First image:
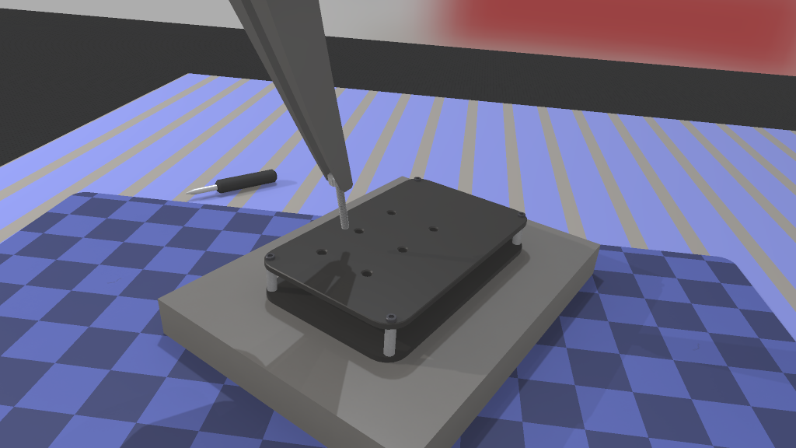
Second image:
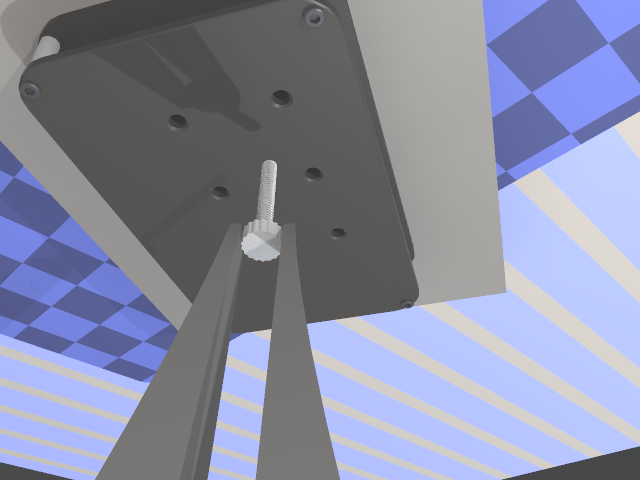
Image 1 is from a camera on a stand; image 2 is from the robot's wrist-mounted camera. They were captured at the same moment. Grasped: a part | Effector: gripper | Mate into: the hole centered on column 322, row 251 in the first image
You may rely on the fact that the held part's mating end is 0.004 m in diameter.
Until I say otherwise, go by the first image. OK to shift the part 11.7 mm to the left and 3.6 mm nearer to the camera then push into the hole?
Not yet. Tilt the part's rear end 7.7° to the right and 5.0° further from the camera, pivoting on its tip. Then make that move, and slide it straight in.
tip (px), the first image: (345, 227)
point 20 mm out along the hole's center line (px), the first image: (321, 216)
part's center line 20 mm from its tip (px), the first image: (340, 193)
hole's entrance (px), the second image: (281, 99)
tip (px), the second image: (269, 165)
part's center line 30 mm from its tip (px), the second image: (262, 245)
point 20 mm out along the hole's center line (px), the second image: (278, 154)
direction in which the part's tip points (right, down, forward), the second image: [0.00, -0.68, 0.73]
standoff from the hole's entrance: 12.1 mm
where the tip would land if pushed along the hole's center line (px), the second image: (271, 133)
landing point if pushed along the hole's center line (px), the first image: (345, 248)
